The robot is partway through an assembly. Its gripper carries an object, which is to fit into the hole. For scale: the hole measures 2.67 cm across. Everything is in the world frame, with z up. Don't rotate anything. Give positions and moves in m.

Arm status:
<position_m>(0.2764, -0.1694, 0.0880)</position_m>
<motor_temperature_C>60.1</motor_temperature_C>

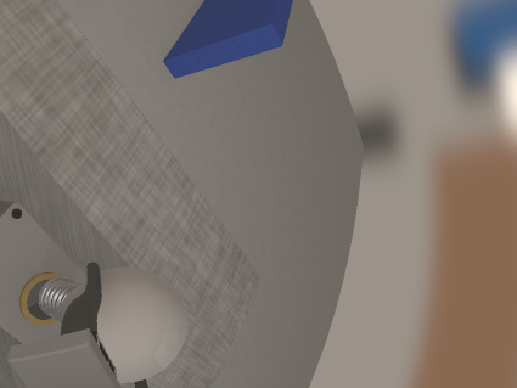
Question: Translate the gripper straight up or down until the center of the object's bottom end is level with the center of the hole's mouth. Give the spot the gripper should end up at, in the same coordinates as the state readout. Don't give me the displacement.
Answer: (0.2764, -0.1694, 0.0857)

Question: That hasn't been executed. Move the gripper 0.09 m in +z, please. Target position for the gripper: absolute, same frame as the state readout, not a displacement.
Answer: (0.2764, -0.1694, 0.1780)
